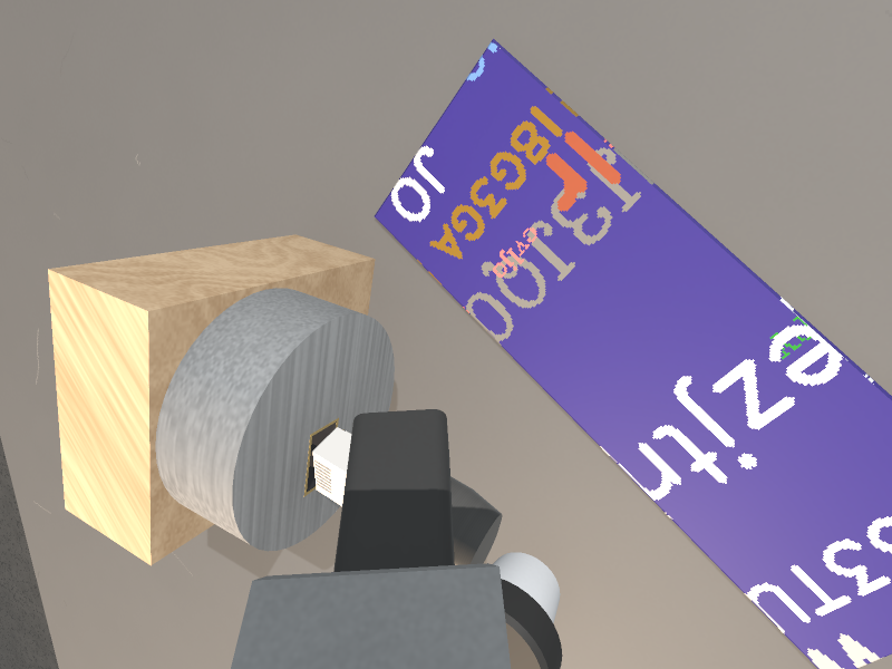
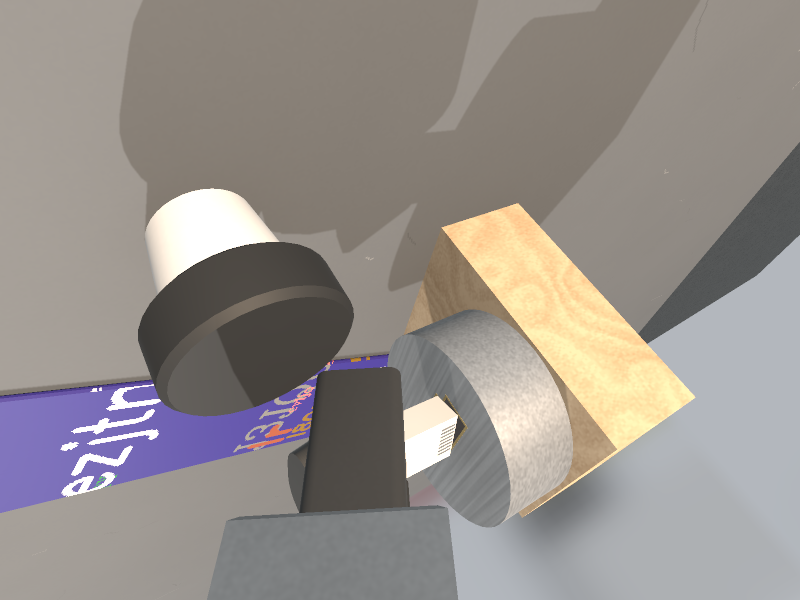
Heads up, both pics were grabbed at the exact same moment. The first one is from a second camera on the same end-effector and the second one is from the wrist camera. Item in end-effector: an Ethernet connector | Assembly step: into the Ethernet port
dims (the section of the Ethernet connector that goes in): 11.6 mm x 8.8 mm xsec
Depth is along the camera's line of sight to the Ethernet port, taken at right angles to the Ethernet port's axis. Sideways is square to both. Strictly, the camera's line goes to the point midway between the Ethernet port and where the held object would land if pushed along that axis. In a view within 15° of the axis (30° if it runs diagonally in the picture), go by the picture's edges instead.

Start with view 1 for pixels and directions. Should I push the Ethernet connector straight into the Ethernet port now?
No. Tilt the Ethernet connector's rear end 5° toward the top of the picture and 4° nearer to the camera, pivoting on its leading end. Roll it 21° clockwise, as seen from its rear end. Then slide it straight in.
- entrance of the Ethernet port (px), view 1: (321, 456)
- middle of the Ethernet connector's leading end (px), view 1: (325, 458)
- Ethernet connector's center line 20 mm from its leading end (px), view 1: (417, 515)
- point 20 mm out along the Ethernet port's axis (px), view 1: (415, 502)
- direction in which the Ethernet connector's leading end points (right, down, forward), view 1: [-0.85, -0.41, 0.34]
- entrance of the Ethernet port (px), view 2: (448, 423)
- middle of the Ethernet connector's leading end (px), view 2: (444, 425)
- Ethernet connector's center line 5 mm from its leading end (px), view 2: (425, 434)
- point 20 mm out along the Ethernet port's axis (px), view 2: (365, 467)
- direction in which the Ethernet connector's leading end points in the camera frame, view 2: [0.81, -0.25, 0.53]
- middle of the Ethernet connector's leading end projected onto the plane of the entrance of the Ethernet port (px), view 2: (447, 423)
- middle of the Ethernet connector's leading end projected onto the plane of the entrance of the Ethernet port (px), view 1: (321, 456)
